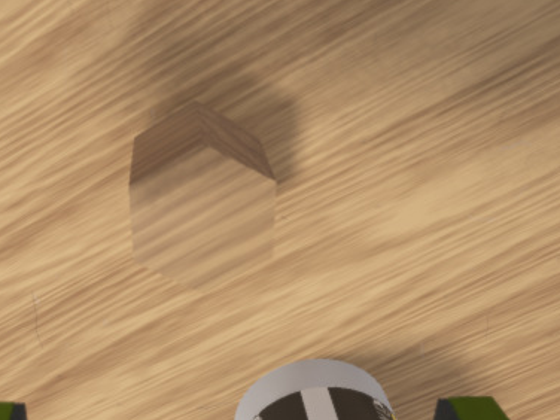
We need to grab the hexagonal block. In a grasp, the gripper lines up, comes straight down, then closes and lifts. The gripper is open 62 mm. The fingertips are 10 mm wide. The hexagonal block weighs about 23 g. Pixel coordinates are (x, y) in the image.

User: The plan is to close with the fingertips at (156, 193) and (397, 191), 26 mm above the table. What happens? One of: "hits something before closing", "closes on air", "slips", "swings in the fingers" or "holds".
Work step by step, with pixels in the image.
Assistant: Way in: a finger hits the hexagonal block at (154, 191).
Answer: hits something before closing
